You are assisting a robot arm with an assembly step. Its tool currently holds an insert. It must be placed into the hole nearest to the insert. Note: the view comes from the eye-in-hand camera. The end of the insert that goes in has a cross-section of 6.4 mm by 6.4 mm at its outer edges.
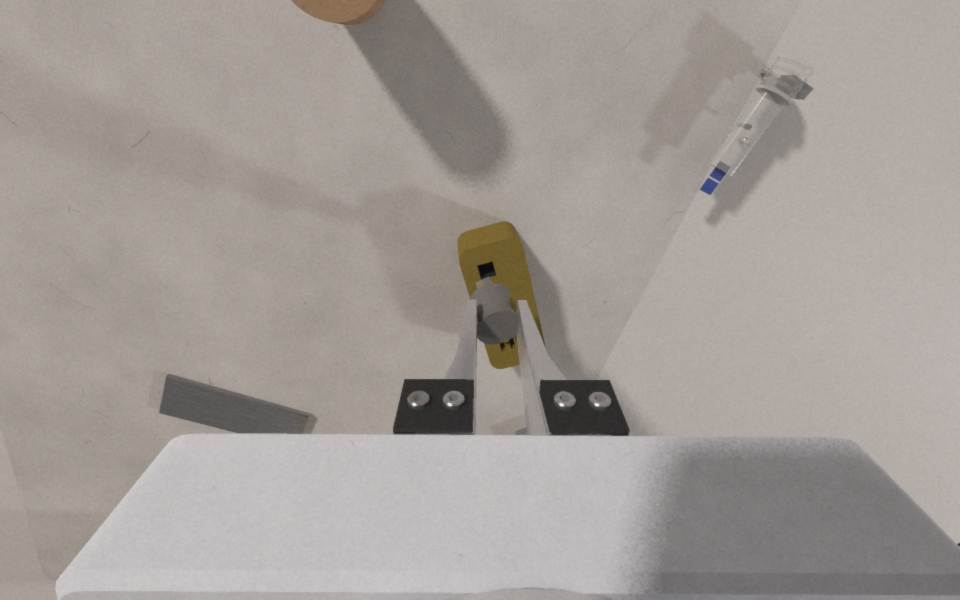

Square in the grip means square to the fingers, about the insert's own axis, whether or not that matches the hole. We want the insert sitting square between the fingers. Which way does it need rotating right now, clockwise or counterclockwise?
It needs rotating clockwise, by 23°.
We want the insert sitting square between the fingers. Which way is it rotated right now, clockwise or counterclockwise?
Right now it's rotated counterclockwise, by 23°.
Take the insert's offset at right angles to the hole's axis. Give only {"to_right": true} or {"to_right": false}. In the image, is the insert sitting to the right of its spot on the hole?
{"to_right": false}
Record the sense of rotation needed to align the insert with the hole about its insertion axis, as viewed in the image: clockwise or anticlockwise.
clockwise
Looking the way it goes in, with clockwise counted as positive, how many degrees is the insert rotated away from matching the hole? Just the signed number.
-8
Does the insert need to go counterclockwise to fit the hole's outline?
No
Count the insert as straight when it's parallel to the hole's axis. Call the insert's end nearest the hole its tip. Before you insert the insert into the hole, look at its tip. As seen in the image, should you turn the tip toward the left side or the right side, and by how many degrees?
The right side, 3 degrees
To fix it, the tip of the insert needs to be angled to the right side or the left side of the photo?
It needs to be angled to the right side.
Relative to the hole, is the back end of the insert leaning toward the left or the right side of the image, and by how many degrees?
Toward the right side, 3 degrees
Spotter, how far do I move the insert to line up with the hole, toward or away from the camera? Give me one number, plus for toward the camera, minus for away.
+3.4 mm
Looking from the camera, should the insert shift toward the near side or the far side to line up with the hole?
Near side
